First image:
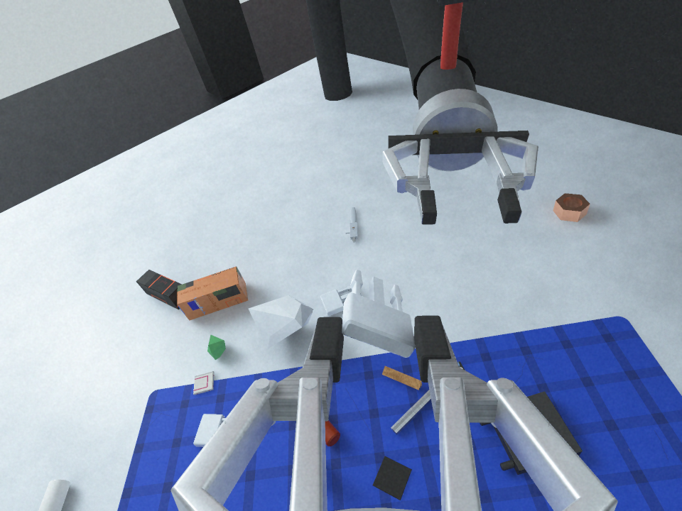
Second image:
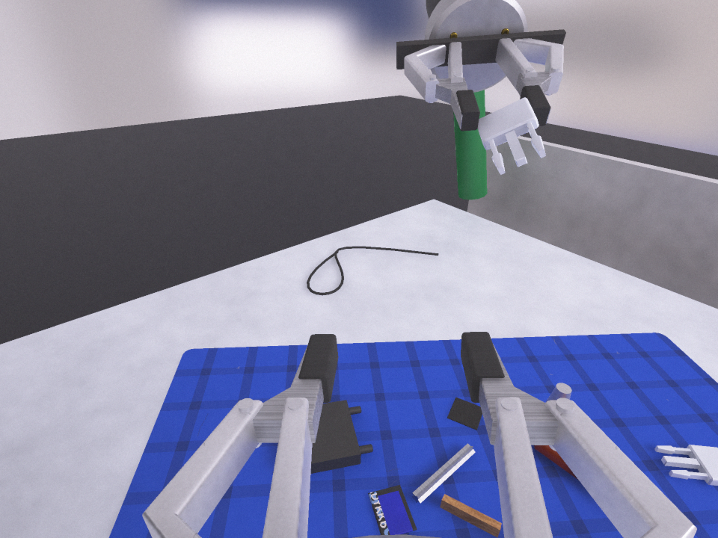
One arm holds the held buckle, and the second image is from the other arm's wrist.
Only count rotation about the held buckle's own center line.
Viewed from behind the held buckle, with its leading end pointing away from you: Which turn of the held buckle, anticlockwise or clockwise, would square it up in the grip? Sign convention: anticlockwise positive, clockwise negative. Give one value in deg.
26.3
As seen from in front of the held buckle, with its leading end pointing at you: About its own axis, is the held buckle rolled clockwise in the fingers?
No
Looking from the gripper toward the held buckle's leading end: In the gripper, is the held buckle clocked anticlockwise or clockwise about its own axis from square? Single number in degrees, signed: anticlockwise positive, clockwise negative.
-26.3
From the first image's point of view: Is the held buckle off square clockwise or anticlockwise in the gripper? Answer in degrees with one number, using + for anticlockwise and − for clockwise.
-26.3
